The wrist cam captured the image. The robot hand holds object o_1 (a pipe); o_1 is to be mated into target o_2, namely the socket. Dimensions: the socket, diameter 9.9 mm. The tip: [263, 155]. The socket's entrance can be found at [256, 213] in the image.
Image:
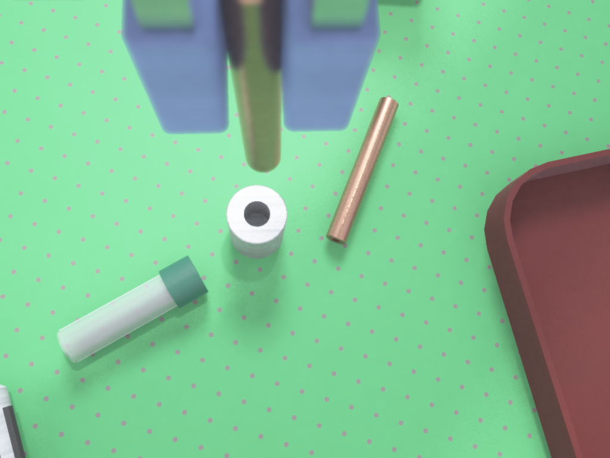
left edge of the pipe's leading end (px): [245, 155]
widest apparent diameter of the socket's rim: 27 px
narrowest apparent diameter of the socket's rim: 26 px
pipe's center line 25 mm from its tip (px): [259, 112]
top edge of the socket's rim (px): [257, 200]
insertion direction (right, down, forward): [-0.08, 0.22, 0.97]
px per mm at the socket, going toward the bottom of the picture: 2.7
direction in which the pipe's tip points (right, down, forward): [-0.04, 0.23, 0.97]
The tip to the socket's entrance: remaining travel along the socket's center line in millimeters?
Can't tell exactly from nearly end-on: roughly 53 to 74 mm. A side view would settle it.
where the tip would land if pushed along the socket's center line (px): [261, 218]
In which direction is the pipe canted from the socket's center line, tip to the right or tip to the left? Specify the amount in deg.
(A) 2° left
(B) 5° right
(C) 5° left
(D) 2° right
D
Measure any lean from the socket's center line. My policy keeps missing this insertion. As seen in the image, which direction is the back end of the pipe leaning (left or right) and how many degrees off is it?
Left, 2 degrees
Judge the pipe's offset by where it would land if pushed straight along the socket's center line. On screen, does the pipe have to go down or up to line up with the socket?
Up
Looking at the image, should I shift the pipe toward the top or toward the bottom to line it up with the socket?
Shift it toward the top of the image.
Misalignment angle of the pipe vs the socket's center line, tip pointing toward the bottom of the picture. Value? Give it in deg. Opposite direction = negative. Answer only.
0
